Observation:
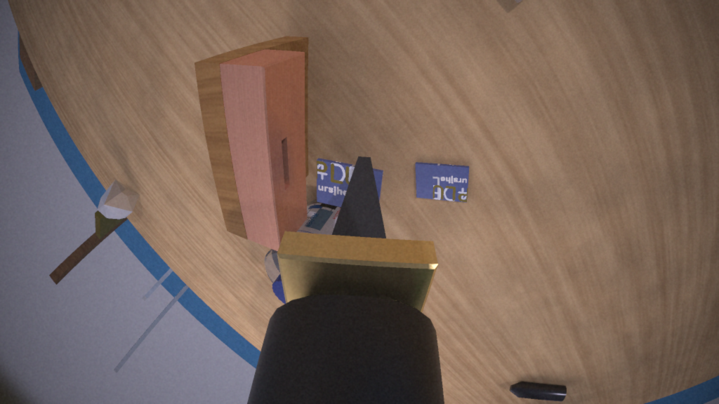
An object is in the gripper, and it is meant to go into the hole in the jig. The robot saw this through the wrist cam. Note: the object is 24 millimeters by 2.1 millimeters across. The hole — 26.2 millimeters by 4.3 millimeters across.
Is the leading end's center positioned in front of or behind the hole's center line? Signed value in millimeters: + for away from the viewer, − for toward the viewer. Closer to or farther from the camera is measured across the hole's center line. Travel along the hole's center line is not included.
+17.6

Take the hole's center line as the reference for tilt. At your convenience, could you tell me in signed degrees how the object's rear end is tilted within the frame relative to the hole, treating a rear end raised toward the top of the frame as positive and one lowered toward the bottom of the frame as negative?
+4°

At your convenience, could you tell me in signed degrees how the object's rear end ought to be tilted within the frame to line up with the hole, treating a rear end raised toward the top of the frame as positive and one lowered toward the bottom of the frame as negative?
-4°

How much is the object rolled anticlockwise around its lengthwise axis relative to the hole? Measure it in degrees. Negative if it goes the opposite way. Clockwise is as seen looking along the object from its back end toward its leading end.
-3

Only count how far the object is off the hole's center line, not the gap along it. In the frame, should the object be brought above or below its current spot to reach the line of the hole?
Above

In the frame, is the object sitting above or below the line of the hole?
Below

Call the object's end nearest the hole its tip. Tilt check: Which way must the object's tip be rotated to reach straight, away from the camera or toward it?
The tip must be rotated 3° away from the camera.

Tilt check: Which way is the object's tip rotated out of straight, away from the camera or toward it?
The tip is rotated 3° toward the camera.

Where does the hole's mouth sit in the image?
(285, 164)

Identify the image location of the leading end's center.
(317, 180)

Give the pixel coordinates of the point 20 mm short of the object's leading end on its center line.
(356, 188)

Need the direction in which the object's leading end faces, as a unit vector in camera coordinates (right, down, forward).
[-0.96, -0.21, 0.20]

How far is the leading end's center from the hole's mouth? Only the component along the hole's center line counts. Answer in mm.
10.0 mm

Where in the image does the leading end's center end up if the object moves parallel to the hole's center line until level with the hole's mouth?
(299, 175)
